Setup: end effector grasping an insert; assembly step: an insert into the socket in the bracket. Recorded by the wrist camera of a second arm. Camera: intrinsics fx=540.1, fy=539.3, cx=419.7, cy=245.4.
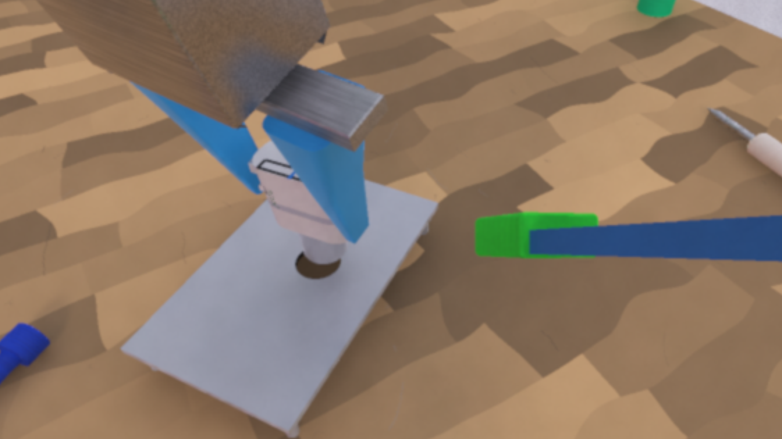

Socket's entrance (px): (318, 261)
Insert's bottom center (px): (326, 248)
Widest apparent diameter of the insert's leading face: 42 px
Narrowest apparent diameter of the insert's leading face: 30 px
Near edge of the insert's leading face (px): (329, 263)
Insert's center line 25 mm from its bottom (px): (315, 204)
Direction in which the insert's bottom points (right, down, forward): [0.04, 0.68, 0.73]
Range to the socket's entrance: 24.0 cm
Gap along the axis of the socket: 9 mm
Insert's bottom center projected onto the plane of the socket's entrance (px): (328, 262)
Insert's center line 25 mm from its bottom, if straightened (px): (318, 205)
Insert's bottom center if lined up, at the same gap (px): (315, 247)
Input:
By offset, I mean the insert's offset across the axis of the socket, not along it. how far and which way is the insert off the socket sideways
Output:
4 mm right
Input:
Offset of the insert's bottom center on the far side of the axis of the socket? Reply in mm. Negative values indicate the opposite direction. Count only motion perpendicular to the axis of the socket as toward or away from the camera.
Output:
-2
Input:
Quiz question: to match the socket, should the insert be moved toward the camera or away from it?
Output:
Away from it
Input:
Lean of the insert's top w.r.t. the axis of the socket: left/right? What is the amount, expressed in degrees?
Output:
Left, 2 degrees
